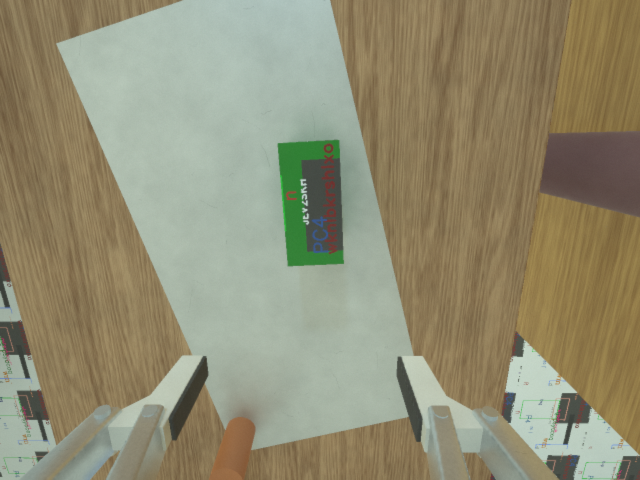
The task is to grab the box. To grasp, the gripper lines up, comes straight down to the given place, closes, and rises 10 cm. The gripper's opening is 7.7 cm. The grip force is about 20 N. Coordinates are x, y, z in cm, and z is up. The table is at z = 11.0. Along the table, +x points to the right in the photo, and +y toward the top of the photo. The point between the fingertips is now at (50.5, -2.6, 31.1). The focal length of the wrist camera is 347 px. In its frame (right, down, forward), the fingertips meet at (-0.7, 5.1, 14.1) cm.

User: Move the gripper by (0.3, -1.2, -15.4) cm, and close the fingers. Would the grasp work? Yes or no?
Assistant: No

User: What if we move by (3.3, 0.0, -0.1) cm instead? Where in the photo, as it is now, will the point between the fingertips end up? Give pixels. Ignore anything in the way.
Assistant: (382, 364)

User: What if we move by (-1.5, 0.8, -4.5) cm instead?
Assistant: (279, 298)
